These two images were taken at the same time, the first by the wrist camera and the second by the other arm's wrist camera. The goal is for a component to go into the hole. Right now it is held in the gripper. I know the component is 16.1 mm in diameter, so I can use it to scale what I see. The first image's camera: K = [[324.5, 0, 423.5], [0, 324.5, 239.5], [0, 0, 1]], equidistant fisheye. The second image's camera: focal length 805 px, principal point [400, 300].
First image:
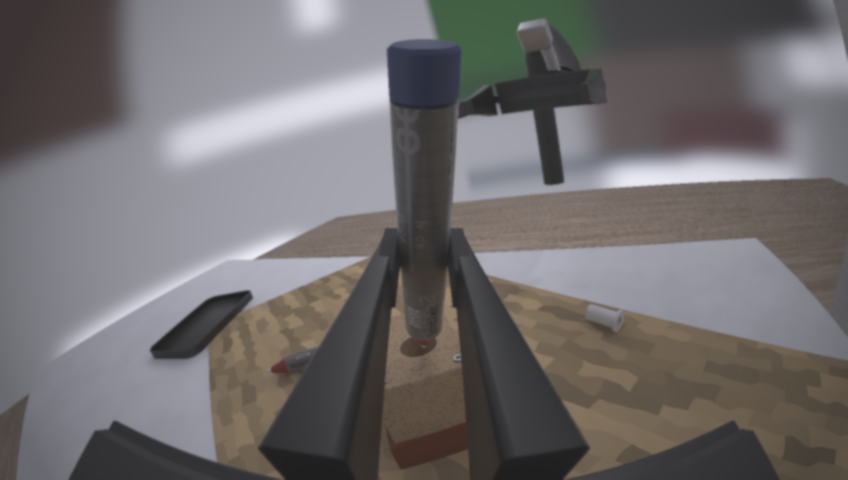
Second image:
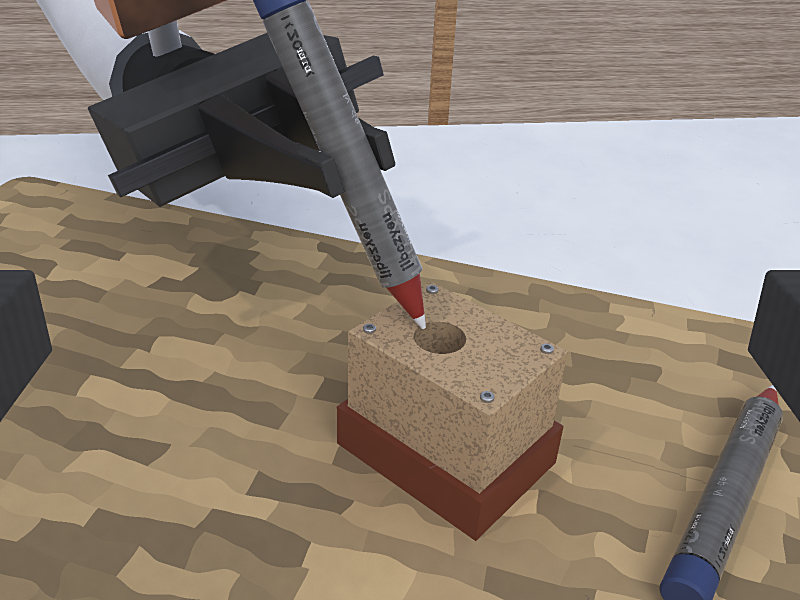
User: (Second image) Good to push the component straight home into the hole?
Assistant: No. Tilt the component's back end 26° to the right and 14° toward the viewer, pivoting on its bottom. Move the component 6 mm to the right and 2 mm toward the viewer. Then guide it straight in.
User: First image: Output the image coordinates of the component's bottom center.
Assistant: [423, 346]
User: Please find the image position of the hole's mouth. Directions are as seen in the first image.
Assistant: [418, 345]
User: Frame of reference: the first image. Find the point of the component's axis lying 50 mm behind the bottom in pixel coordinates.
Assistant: [423, 283]
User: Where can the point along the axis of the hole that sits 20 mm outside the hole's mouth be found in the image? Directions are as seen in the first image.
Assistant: [408, 311]
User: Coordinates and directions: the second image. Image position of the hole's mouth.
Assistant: [439, 337]
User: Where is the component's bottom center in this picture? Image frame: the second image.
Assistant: [423, 328]
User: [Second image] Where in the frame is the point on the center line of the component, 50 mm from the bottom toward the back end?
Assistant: [368, 202]
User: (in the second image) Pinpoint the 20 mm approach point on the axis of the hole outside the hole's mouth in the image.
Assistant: [443, 291]
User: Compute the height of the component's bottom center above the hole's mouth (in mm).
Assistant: 2 mm
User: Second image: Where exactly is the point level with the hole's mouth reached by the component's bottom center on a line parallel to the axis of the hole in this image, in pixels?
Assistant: [423, 333]
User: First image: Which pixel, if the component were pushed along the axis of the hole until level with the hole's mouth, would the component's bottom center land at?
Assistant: [425, 350]
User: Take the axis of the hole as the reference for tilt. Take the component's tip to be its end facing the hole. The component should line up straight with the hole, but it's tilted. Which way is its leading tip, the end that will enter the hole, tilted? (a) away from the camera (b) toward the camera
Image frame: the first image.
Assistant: a
